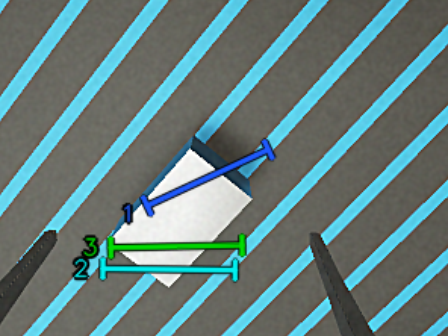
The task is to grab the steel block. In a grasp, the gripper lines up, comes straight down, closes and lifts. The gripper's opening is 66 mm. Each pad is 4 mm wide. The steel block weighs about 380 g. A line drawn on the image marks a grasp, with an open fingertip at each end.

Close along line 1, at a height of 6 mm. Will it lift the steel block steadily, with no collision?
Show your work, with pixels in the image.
Open fingertips: [147, 205] and [268, 149]
Way in: a finger hits the steel block at [139, 218].
Answer: No
